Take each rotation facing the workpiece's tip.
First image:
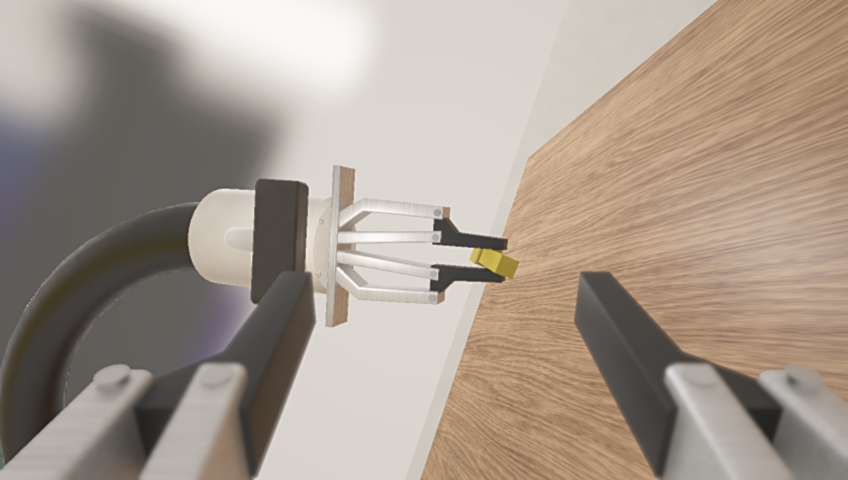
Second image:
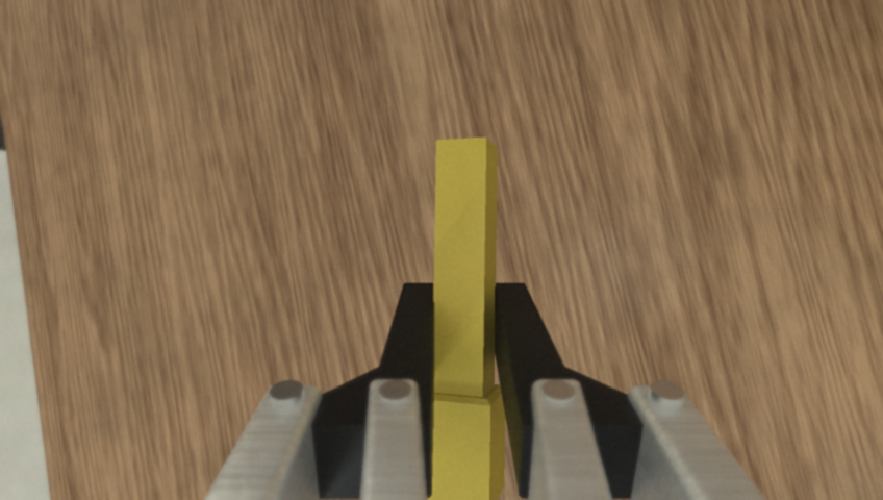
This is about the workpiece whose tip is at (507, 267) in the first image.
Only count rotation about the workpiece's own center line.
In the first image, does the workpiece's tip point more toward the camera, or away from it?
toward
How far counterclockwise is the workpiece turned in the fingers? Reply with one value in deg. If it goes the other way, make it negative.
-18
